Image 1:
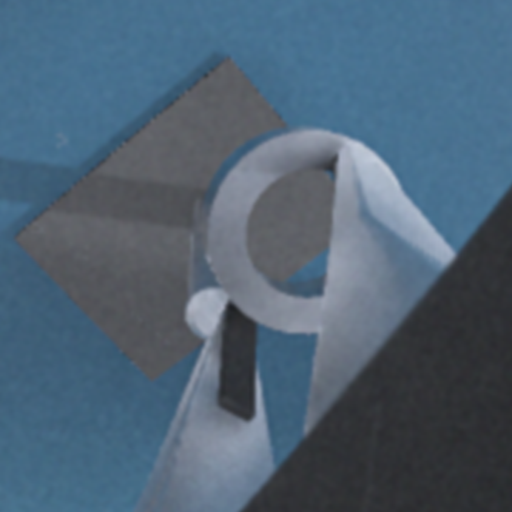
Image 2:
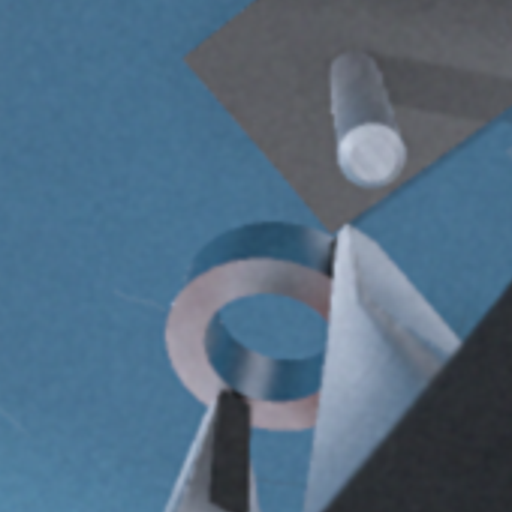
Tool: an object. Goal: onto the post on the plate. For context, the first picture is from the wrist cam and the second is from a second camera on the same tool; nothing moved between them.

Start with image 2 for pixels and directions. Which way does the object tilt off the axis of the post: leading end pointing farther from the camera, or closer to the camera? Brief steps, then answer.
Leading end at [281, 308]
10 mm back along its center line: [272, 347]
If it were straight, that would be at [280, 338]
The difference has a component of 8.9 px farther from the camera
At about 5.91 px/mm, that's 8.9 / 5.91 = 1.5 mm
Its rear end leans asin(1.5 / 10) = 9° that way, so its leading end points closer to the camera
Final answer: closer
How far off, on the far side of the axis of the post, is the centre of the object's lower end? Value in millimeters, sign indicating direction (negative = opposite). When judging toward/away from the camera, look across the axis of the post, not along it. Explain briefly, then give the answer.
Image 2: leading end at [281, 308], post at [372, 159]
Image 1: leading end at [296, 222], post at [215, 318]
Let g be the gap along the axis, d the offset away from image 2's camera, and s the offset to the right in image 2
s ≈ -15.6 mm
In image 2 it looks 20.1 mm out along the axis: 0.31 g + 0.94 d + 0.15 s = 20.1
In image 1 it looks -15.8 mm out along the axis: 0.43 g - 0.9 d + 0.09 s = -15.8
Solving: g = 9.8 mm, d = 20.7 mm
Final answer: 20.7
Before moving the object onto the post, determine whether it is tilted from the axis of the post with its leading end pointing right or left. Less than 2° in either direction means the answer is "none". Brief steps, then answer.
Leading end at [281, 308]
10 mm back along its center line: [272, 347]
If it were straight, that would be at [280, 338]
The difference has a component of 9.0 px left
At about 6.74 px/mm, that's 9.0 / 6.74 = 1.3 mm
Its rear end leans asin(1.3 / 10) = 7° that way, so its leading end points right
Final answer: right
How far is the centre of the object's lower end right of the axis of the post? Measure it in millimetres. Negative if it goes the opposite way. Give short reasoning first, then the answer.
Leading end at [281, 308], post at [372, 159]
Gap along the axis ≈ 9.7 mm
Pushed straight on, it lands at [283, 283]
Its miss has a component of 96.7 px left
Scale that way ≈ 6.2 px/mm
Offset = 96.7 / 6.2 = 15.6 mm
Final answer: -15.6
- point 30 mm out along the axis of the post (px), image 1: [215, 400]
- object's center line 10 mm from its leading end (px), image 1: [309, 233]
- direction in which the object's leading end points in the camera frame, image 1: [-0.16, -0.15, 0.98]
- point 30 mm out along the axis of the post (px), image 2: [387, 229]
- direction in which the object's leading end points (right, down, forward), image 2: [0.17, -0.56, 0.81]
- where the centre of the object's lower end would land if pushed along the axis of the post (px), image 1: [292, 204]
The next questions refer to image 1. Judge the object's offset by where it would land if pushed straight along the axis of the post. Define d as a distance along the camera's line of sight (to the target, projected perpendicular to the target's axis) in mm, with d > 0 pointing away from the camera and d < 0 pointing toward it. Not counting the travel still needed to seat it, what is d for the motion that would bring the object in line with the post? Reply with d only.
20.5
